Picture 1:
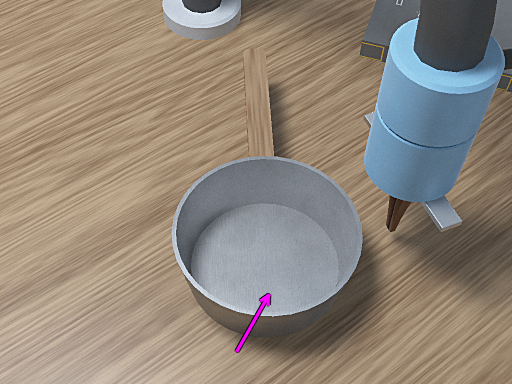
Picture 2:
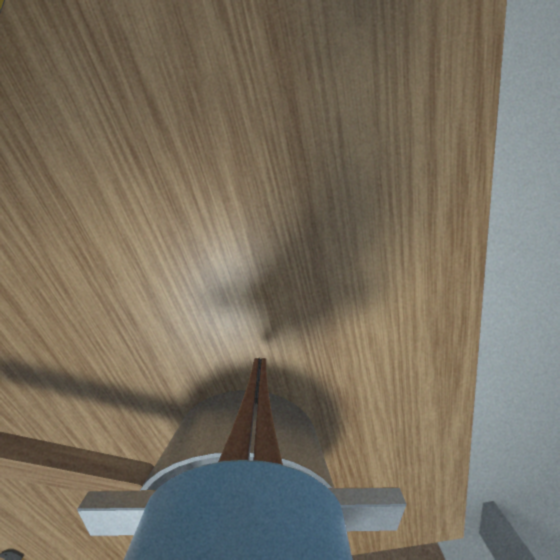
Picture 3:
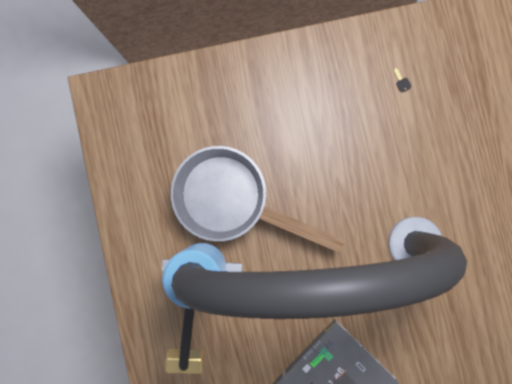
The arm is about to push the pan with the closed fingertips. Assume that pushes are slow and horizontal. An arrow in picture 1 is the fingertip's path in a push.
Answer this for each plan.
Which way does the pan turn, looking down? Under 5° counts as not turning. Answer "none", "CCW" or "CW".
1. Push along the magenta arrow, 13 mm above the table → CCW
